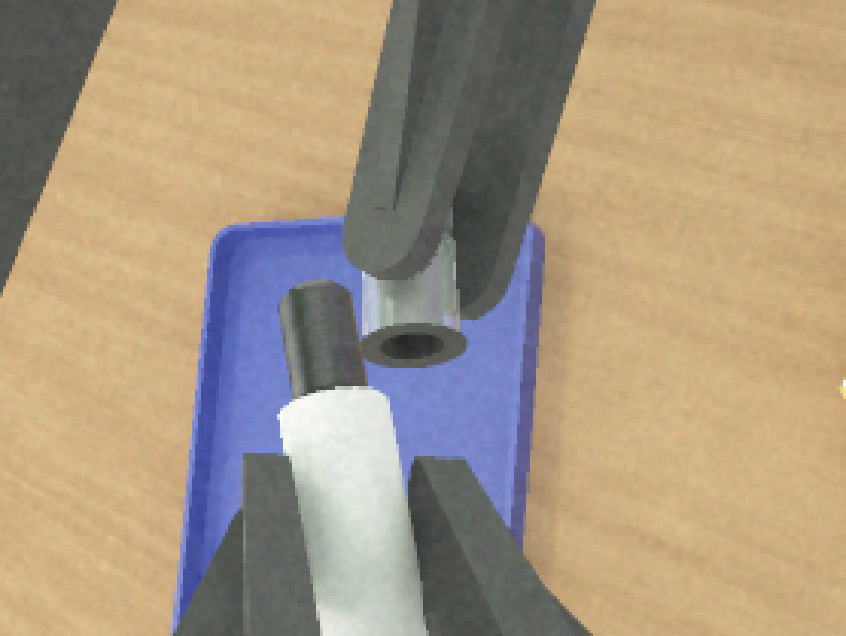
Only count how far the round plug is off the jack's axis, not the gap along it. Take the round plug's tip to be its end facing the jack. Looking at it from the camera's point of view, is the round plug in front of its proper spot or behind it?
front
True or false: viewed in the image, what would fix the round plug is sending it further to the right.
True
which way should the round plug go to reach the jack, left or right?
right
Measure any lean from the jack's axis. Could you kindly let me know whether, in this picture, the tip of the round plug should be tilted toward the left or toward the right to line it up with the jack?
The tip should be tilted toward the right.
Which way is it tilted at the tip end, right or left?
left
